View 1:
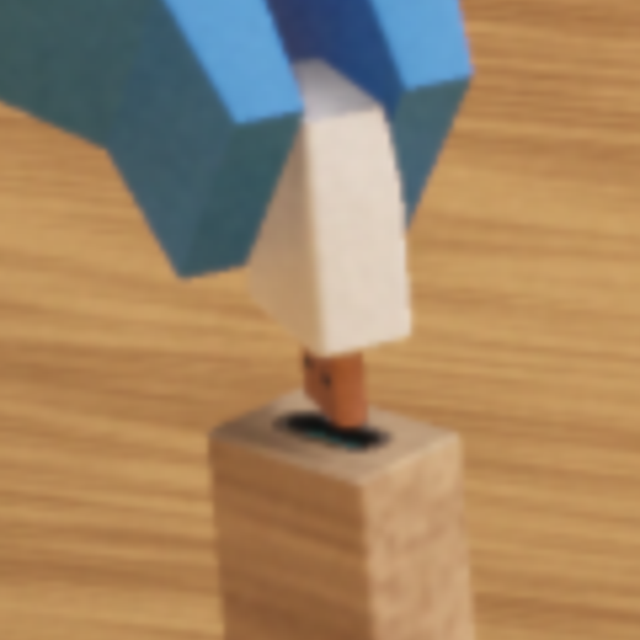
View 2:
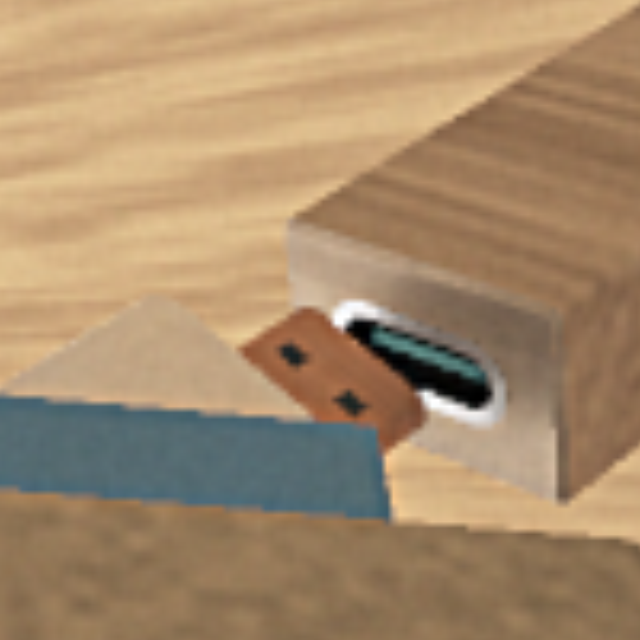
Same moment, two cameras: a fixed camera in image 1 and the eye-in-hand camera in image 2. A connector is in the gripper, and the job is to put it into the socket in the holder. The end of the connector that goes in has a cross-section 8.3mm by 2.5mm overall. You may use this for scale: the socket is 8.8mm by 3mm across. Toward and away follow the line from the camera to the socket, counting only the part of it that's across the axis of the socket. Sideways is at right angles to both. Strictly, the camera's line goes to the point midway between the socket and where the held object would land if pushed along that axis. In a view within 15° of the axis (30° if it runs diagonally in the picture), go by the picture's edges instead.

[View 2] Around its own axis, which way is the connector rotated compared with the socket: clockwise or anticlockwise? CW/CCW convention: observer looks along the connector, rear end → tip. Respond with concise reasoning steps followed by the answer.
Across its tip, its midline runs from [300, 312] to [428, 418]
Matched to the socket, that would run from [298, 339] to [432, 391]
So it's rolled about 24° clockwise
Final answer: clockwise

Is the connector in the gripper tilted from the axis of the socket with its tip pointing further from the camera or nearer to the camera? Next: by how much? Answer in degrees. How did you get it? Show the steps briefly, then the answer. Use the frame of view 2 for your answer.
Tip at [363, 364]
10 mm back along its center line: [214, 465]
If it were straight, that would be at [214, 465]
The difference has a component of 0.0 px nearer to the camera
At about 12.4 px/mm, that's 0.0 / 12.4 = 0.0 mm
Its rear end leans asin(0.0 / 10) = 0° that way
Final answer: 0°

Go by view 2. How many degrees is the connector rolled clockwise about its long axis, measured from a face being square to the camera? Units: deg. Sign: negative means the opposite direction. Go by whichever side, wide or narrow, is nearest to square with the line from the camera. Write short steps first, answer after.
Across its tip, its midline runs from [300, 312] to [428, 418]
Square to the camera, that would run from [313, 292] to [413, 437]
So it's rolled about 24° anticlockwise
Final answer: -24

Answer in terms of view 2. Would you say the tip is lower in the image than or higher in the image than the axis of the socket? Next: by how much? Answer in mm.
higher, 1.3 mm
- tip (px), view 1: [336, 409]
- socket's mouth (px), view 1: [332, 431]
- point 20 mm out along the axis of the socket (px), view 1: [311, 173]
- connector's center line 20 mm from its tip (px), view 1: [315, 150]
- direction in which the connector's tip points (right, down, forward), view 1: [0.05, 0.96, 0.28]
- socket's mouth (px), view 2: [417, 362]
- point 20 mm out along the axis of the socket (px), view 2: [111, 574]
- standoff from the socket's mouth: 2.3 mm
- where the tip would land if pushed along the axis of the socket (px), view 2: [395, 342]
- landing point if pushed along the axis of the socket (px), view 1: [338, 438]
